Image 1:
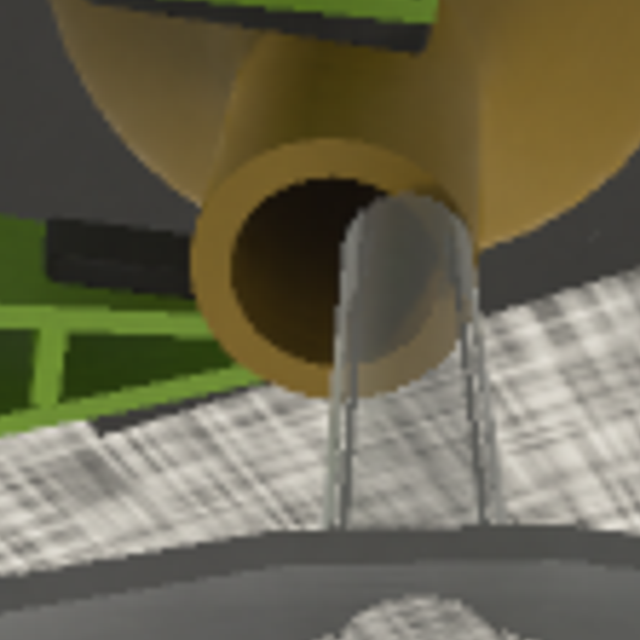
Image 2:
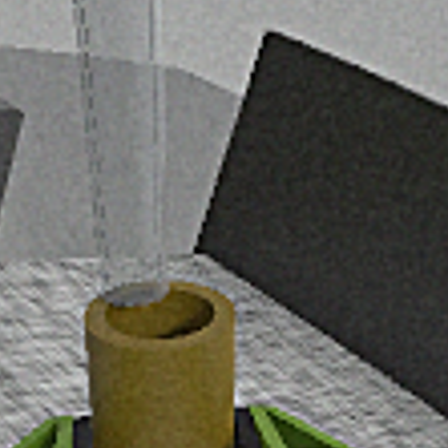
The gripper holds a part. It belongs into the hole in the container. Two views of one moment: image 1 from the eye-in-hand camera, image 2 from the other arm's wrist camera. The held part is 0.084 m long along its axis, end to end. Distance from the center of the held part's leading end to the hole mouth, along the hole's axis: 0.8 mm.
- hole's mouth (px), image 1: (335, 274)
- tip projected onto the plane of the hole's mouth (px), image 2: (134, 298)

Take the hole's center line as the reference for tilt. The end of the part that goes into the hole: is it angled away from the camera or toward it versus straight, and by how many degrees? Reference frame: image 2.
Toward the camera, 2.4°

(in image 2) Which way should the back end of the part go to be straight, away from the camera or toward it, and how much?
Toward the camera, 2.4 degrees.
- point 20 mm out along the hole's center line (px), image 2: (154, 126)

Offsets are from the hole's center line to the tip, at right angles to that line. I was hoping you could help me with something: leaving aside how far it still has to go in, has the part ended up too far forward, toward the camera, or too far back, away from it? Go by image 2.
back
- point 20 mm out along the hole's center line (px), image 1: (309, 466)
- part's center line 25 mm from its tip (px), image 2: (120, 58)
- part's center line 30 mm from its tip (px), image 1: (415, 563)
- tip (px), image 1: (407, 253)
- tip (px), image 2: (134, 292)
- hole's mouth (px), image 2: (159, 312)
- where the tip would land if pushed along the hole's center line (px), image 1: (408, 247)
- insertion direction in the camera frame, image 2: [0.03, 0.82, 0.58]

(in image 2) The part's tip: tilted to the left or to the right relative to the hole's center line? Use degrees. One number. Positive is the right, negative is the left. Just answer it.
0.8
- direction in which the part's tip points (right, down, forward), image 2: [0.04, 0.84, 0.54]

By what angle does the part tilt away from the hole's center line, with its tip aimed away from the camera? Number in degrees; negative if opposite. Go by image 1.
0.5
